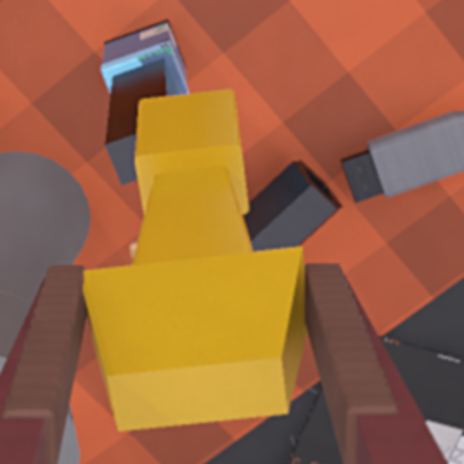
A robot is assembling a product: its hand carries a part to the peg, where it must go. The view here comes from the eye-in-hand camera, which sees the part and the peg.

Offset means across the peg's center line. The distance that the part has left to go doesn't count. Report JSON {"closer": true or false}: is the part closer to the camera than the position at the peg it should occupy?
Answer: {"closer": true}
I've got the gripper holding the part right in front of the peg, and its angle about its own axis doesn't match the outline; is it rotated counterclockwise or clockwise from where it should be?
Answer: It's rotated 12° clockwise from where it should be.
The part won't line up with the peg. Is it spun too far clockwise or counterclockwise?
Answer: It's spun 12° too far clockwise.
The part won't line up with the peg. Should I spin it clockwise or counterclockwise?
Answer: Spin it 12° counterclockwise.
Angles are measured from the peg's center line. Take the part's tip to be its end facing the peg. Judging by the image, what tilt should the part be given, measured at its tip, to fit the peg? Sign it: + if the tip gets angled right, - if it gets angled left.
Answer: -2°
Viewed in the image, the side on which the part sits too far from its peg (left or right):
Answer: Right
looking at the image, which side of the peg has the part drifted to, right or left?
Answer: right
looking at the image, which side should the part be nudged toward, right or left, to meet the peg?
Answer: left
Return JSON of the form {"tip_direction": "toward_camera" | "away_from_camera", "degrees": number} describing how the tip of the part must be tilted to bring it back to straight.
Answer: {"tip_direction": "away_from_camera", "degrees": 8}
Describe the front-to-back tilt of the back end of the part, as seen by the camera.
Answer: Leaning away from the camera
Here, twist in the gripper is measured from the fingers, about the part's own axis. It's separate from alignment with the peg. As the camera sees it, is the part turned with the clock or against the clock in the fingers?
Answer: against
